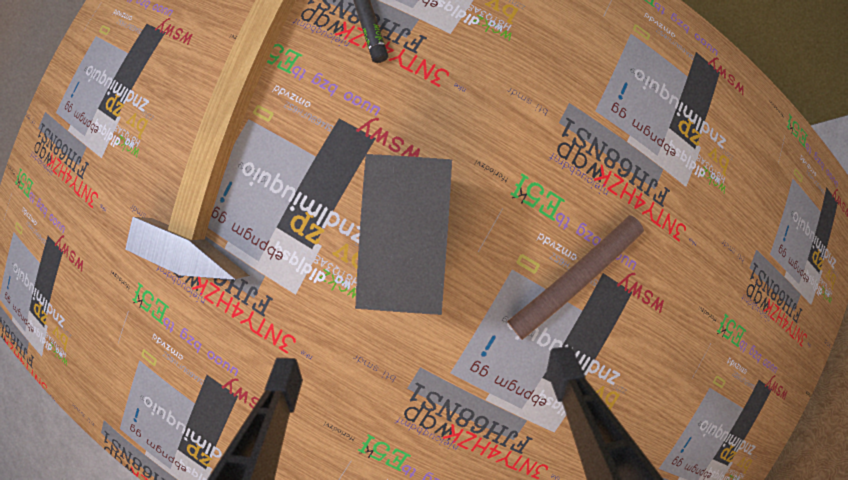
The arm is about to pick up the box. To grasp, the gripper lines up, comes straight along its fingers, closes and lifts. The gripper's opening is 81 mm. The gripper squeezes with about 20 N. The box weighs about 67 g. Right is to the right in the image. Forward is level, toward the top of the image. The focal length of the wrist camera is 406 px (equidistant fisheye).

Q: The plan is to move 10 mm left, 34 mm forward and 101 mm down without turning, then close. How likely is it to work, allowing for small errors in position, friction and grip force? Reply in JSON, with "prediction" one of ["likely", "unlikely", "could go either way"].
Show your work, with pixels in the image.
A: Open fingertips: [333, 252] and [477, 247]
Their height above the table: 57 mm
Way in: clear.
The fingers overlap it by 18 mm from their tips.
Width at the pads: 46 mm
Once gripped, the pads press on it about 5° from head-on.
Weight: about 67 g
Center of mass: [405, 234]
The pads can hold that.
Answer: {"prediction": "likely"}

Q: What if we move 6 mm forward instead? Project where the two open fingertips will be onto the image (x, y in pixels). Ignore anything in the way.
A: [299, 352] and [549, 342]

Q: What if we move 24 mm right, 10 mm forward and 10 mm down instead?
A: [376, 335] and [603, 321]

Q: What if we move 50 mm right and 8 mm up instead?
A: [456, 381] and [685, 353]

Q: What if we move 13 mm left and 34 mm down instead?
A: [293, 341] and [492, 336]

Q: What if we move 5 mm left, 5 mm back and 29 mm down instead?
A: [310, 359] and [514, 352]

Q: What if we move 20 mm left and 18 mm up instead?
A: [221, 382] and [498, 382]

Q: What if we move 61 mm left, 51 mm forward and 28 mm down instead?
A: [183, 219] and [369, 208]

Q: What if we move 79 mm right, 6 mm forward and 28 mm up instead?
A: [573, 378] and [778, 337]
